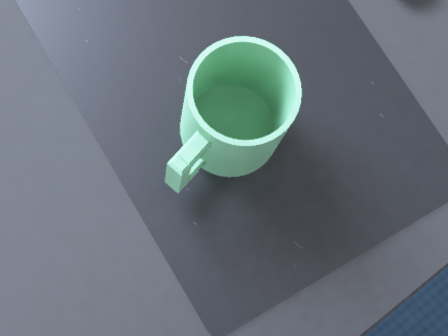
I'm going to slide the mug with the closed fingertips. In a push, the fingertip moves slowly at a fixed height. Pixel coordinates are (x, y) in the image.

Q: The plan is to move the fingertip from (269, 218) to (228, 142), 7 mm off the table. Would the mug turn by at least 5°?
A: No.

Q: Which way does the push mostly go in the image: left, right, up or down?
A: up
